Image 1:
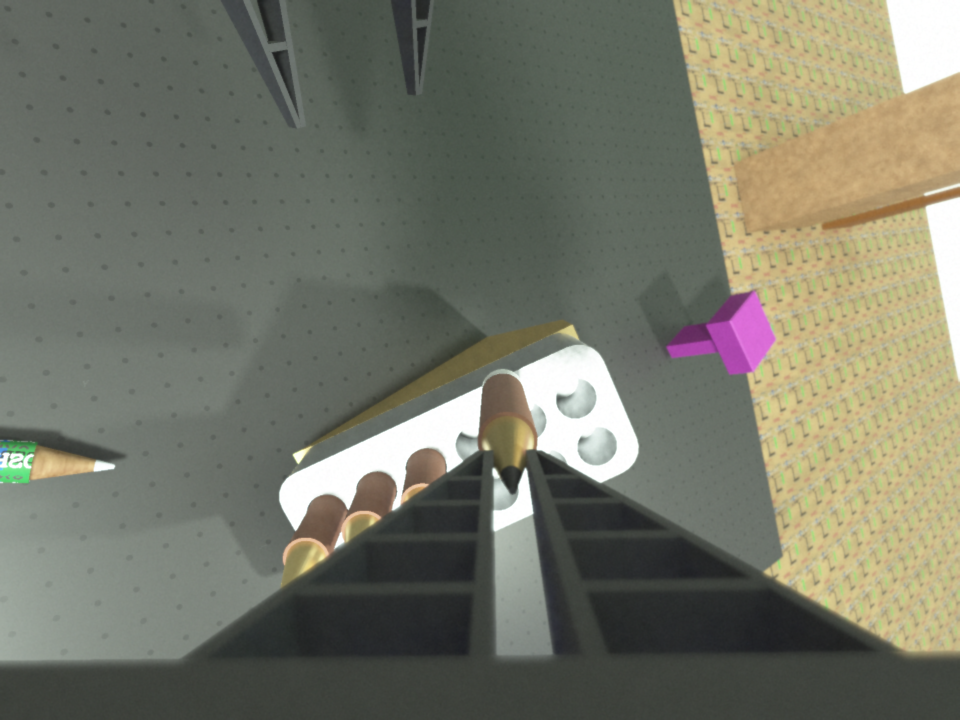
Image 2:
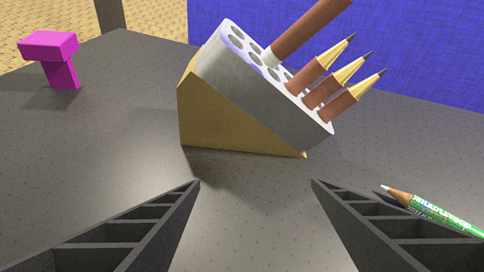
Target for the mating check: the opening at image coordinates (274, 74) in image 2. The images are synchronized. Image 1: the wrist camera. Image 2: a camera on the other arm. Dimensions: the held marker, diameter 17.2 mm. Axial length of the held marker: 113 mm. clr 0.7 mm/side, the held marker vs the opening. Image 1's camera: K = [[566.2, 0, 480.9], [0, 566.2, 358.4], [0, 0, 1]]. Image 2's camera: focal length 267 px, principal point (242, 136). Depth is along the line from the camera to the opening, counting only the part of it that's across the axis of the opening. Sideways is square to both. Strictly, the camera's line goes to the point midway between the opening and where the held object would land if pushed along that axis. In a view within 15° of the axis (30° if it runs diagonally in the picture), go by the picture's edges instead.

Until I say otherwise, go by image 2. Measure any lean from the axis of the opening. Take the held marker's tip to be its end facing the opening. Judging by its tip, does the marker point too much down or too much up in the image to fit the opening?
up

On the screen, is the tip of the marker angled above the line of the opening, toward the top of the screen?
Yes

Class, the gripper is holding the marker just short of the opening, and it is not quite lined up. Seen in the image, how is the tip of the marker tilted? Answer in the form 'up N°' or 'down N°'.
up 4°

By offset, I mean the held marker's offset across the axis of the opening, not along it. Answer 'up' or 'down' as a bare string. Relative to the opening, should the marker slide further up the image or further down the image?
down

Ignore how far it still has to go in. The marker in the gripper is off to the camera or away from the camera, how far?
To the camera, 26.6 mm.

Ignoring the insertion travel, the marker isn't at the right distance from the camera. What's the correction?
Move it farther from the camera.
